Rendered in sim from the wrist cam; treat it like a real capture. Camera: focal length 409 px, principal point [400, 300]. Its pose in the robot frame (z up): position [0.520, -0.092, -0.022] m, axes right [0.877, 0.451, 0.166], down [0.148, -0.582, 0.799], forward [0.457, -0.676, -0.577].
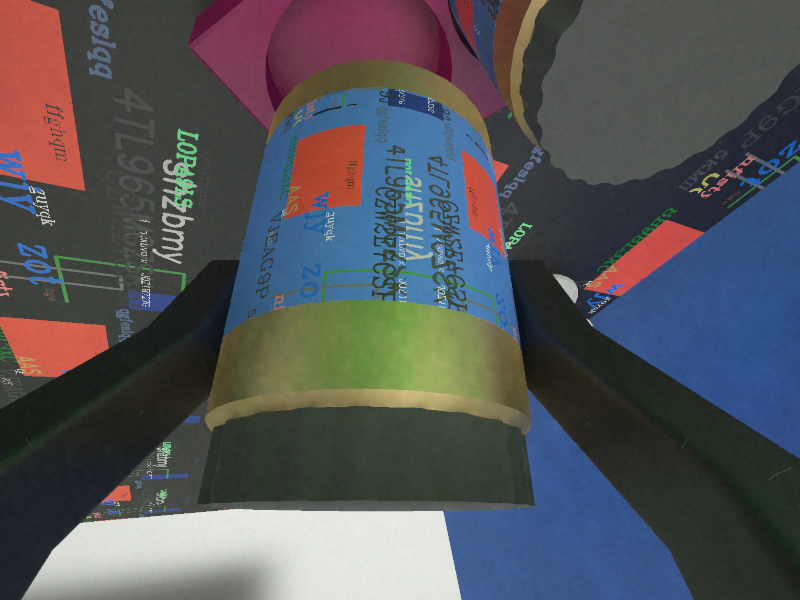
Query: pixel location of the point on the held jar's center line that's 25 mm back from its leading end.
[378, 227]
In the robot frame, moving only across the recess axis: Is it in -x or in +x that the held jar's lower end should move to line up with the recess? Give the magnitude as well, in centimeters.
0.0 cm
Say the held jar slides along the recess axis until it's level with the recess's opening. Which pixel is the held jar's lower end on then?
[362, 83]
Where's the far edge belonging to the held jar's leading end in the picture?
[396, 225]
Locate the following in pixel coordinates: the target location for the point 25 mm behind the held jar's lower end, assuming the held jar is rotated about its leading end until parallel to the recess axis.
[393, 218]
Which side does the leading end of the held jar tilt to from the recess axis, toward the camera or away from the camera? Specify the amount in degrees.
6° toward
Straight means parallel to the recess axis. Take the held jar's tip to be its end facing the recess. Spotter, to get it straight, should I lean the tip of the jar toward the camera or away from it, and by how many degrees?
Away from the camera, 6°
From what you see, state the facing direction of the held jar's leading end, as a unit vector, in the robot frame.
[0.09, 0.19, -0.98]
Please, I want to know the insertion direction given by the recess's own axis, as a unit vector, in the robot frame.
[0.00, 0.00, -1.00]
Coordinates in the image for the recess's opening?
[362, 86]
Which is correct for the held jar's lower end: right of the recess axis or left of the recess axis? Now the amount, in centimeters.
0.0 cm
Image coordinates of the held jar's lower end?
[380, 162]
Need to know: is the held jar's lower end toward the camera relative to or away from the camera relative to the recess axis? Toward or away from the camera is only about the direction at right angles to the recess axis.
toward
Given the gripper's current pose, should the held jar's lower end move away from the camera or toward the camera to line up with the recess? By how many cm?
0.1 cm away
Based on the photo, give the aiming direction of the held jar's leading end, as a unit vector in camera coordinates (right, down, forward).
[0.00, -0.88, 0.48]
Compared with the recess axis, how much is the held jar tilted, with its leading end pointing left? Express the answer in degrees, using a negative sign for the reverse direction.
-11
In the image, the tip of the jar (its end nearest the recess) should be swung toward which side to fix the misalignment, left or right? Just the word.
left
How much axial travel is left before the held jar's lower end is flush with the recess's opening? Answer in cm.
4.8 cm
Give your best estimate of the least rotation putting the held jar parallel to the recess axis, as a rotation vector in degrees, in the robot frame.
[-11, 5, 0]
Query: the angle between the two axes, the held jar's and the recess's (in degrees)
12
